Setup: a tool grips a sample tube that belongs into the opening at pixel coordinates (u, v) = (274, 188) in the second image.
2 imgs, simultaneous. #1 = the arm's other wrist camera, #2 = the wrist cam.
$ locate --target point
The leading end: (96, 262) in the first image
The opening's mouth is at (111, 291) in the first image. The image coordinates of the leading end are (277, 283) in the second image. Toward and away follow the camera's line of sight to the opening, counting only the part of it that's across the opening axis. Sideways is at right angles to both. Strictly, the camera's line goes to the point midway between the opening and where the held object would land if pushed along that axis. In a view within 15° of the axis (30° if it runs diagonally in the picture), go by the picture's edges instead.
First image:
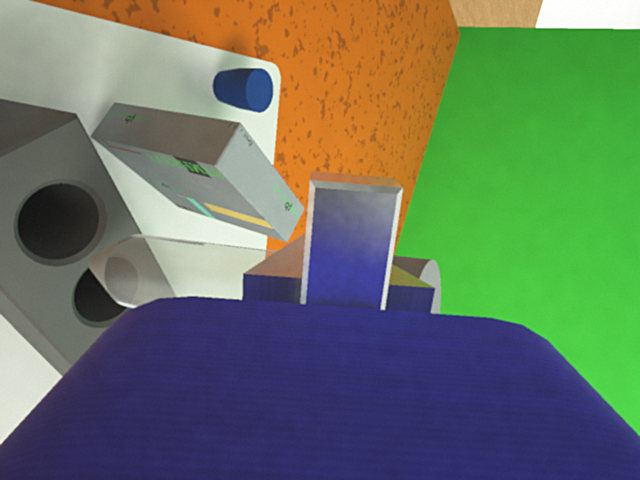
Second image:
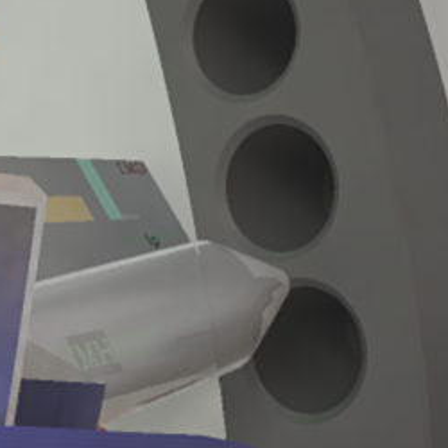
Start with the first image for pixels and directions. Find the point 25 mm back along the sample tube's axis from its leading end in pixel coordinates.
(141, 271)
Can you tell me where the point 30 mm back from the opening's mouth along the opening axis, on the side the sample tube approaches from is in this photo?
(157, 315)
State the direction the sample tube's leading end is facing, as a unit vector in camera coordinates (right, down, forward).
[-0.88, -0.10, 0.46]
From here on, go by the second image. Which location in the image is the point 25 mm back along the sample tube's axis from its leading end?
(203, 309)
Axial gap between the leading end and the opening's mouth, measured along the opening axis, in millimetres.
8.4 mm
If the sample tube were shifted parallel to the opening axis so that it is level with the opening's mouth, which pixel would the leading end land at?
(295, 280)
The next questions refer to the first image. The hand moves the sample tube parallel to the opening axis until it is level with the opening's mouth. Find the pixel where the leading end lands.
(83, 256)
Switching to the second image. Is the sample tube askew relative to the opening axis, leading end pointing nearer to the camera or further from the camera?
Nearer
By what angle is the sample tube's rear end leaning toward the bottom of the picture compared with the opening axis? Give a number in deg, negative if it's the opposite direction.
7
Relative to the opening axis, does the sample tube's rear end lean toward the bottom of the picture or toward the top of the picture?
Down
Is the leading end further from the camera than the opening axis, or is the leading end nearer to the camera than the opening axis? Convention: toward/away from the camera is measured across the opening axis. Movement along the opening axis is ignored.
Nearer
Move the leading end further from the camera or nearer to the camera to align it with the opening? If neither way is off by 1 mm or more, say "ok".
Further
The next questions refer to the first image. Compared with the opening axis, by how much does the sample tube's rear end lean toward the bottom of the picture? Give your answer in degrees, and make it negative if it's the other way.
-9
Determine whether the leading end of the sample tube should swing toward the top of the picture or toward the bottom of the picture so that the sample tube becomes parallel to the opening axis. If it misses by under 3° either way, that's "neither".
Up
